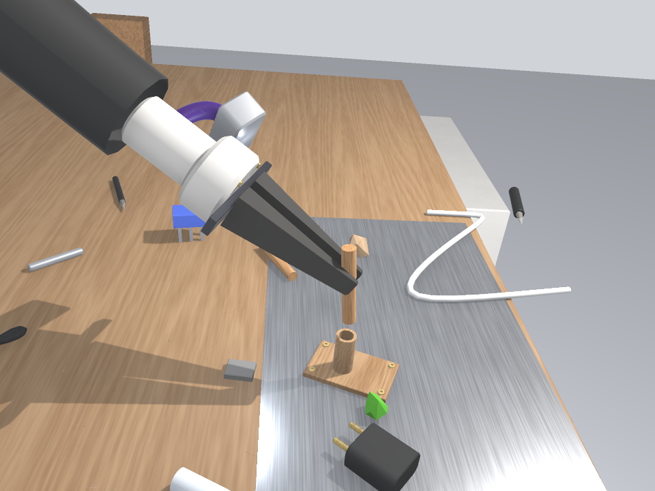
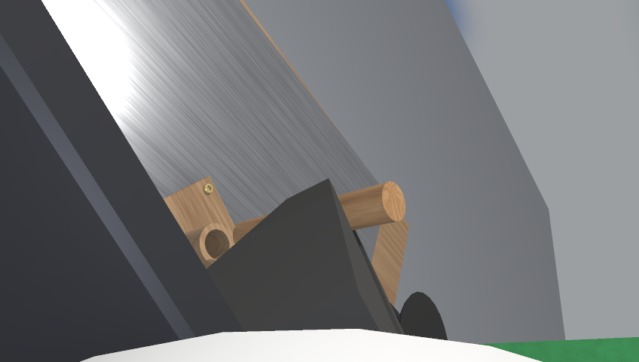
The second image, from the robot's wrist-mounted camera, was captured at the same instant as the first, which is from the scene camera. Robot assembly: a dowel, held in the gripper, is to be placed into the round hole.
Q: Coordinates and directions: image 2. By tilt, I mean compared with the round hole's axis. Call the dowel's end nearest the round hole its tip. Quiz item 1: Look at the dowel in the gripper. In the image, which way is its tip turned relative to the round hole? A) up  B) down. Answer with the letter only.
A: A
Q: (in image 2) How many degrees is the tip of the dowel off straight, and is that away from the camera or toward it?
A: 6°, away from the camera
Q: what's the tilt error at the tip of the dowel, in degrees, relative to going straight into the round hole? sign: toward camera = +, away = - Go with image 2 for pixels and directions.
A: -6°
